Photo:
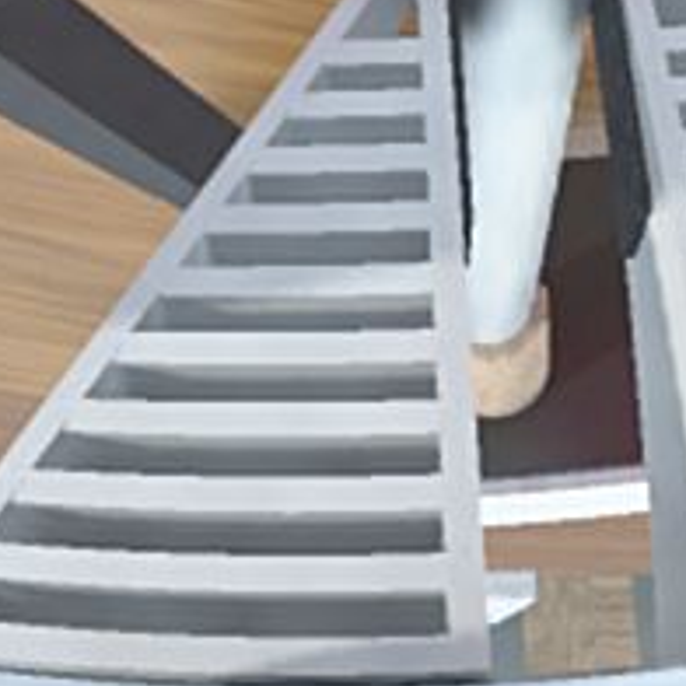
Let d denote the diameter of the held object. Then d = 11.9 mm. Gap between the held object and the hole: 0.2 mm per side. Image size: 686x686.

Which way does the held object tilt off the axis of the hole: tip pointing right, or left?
left

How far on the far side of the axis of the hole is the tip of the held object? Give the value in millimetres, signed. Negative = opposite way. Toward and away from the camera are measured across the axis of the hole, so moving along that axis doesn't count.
0

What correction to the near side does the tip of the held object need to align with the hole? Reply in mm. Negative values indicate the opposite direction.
0

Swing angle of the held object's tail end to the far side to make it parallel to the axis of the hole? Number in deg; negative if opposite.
6

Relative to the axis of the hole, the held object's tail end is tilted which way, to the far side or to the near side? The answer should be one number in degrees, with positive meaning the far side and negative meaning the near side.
-6
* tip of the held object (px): [487, 304]
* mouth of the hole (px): [487, 306]
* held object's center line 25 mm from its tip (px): [496, 228]
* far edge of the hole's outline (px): [483, 268]
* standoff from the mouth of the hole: 1 mm
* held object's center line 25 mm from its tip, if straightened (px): [478, 210]
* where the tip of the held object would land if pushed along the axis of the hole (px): [487, 307]
